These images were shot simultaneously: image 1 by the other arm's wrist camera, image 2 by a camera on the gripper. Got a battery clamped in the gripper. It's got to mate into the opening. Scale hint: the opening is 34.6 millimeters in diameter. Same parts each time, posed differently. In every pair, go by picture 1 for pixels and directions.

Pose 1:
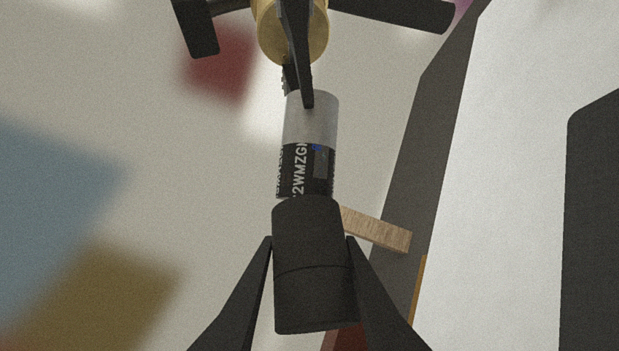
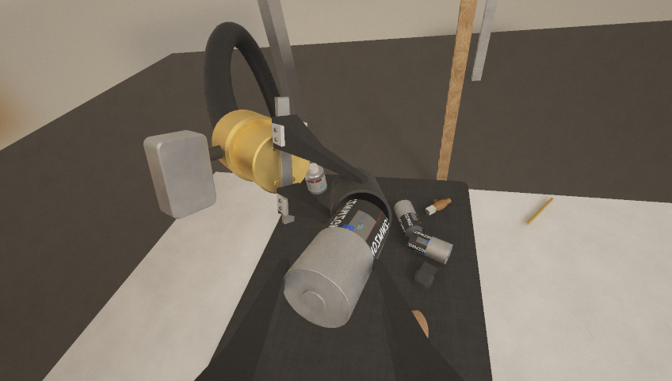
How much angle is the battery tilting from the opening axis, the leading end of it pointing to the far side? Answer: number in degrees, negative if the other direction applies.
25
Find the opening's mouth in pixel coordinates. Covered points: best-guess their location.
(305, 212)

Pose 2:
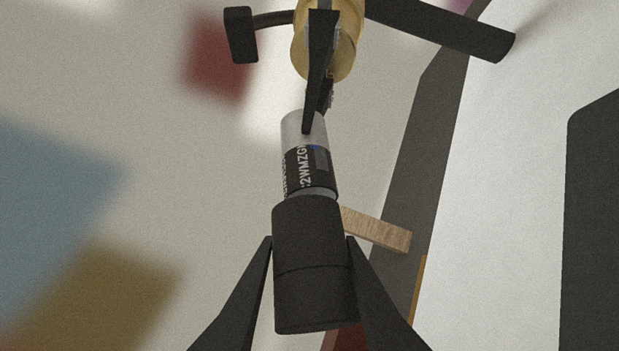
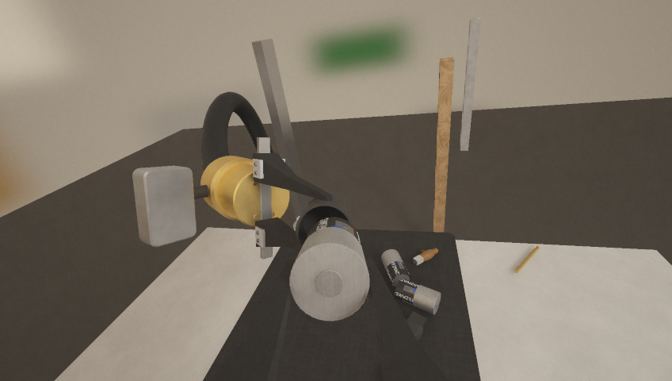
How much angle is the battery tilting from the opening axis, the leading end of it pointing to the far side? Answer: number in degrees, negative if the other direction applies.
2
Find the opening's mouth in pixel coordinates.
(305, 212)

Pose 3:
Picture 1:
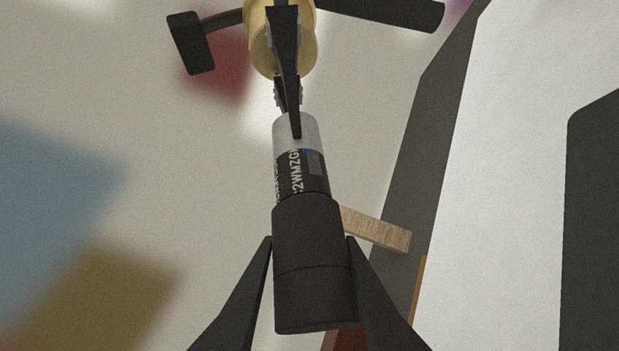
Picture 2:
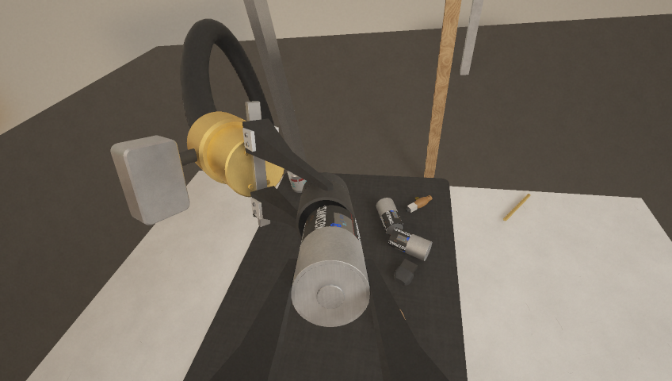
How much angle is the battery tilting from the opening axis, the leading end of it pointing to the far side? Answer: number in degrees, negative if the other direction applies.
2
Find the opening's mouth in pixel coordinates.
(305, 212)

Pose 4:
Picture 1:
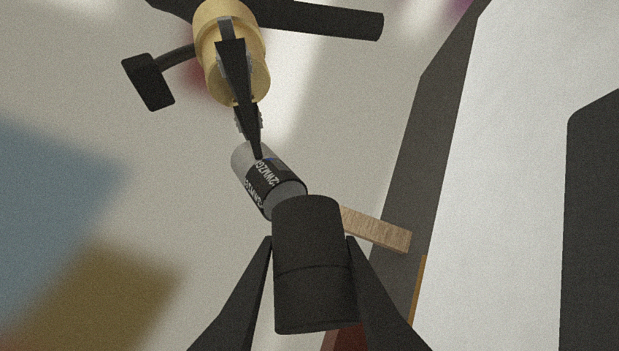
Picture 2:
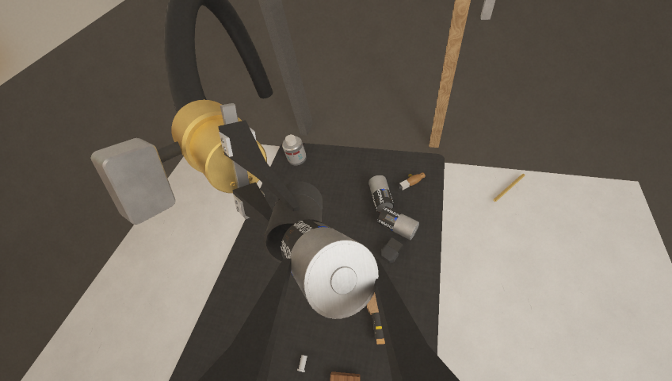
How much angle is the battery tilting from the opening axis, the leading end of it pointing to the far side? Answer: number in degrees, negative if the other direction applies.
-20
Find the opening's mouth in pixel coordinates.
(305, 212)
